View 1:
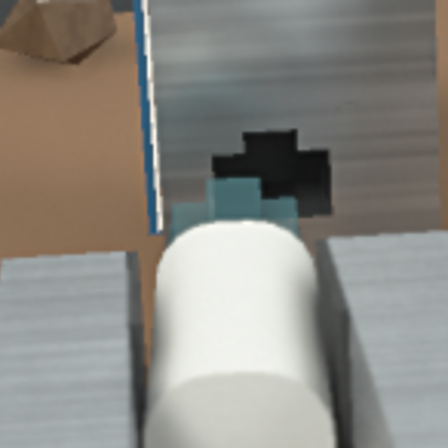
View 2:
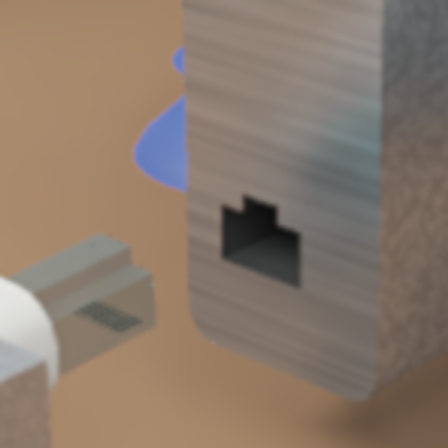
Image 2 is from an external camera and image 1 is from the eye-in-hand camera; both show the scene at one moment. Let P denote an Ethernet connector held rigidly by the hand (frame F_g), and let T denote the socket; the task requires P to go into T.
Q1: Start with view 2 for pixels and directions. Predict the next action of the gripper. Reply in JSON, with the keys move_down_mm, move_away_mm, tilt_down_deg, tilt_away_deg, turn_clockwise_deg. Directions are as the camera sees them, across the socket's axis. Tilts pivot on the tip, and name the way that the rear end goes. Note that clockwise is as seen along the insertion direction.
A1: {"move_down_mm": 3.0, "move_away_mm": -3.7, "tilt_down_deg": -1, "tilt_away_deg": -4, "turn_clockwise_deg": 0}
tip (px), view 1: [235, 233]
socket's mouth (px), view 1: [272, 185]
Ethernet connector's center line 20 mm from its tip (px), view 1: [237, 310]
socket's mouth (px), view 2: [260, 246]
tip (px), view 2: [120, 282]
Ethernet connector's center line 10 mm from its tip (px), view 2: [52, 316]
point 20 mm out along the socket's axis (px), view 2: [137, 304]
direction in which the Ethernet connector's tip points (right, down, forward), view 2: [0.75, -0.36, 0.56]
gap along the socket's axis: 17.9 mm
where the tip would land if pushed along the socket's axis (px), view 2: [229, 231]
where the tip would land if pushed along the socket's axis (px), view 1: [226, 185]

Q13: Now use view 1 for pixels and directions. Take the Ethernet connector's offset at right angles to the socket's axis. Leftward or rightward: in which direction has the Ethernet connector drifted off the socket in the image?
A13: Leftward
